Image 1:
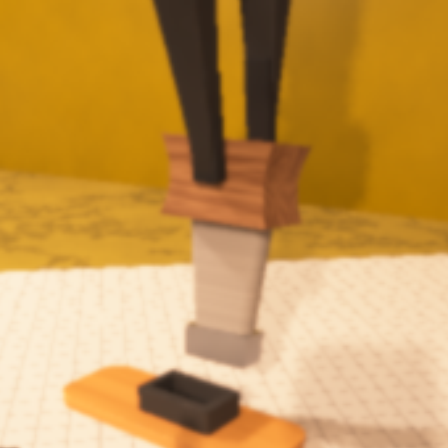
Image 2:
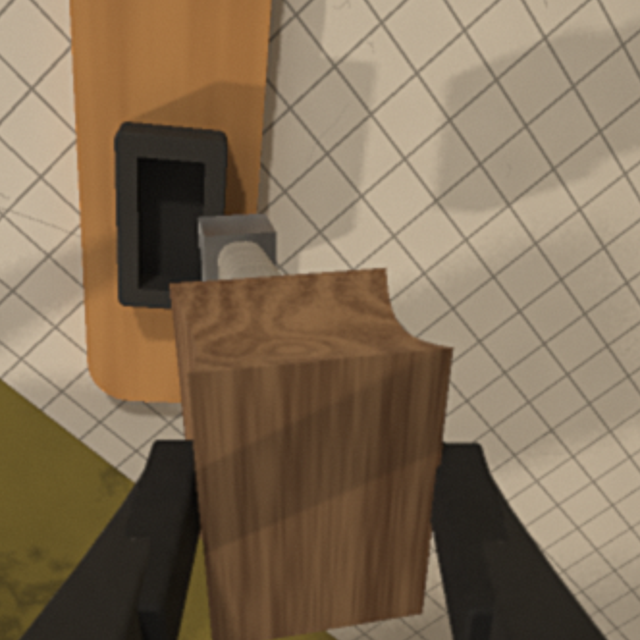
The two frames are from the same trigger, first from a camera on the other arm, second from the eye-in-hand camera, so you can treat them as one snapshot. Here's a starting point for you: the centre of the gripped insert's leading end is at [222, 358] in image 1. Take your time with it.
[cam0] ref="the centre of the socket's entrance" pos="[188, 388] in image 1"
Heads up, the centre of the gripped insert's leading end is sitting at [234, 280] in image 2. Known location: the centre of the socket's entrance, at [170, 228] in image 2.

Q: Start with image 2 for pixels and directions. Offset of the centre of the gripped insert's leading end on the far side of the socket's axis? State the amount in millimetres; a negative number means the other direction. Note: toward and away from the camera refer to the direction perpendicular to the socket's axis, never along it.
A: 6.4
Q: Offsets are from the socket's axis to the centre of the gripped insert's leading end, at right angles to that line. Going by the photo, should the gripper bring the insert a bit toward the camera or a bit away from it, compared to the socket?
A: A bit toward the camera, 6.4 mm.
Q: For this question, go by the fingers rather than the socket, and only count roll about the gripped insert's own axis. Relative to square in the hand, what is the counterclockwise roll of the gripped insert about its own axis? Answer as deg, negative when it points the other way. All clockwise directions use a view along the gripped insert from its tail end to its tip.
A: -0.1
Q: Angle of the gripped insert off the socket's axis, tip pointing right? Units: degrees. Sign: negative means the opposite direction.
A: -6.9
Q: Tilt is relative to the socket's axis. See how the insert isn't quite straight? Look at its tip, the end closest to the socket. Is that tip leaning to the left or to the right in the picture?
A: Left
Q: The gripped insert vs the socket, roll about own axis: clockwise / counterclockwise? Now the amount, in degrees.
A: Counterclockwise, 5.9°
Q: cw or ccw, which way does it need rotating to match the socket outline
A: cw
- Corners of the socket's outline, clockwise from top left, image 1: [150, 385], [172, 373], [226, 392], [205, 405]
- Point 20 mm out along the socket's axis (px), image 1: [186, 341]
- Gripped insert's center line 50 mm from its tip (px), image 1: [231, 225]
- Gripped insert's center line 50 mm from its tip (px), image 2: [280, 401]
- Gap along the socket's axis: 9.9 mm
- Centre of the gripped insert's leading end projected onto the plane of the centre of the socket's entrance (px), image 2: [233, 263]
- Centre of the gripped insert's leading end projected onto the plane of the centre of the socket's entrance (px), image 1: [222, 381]
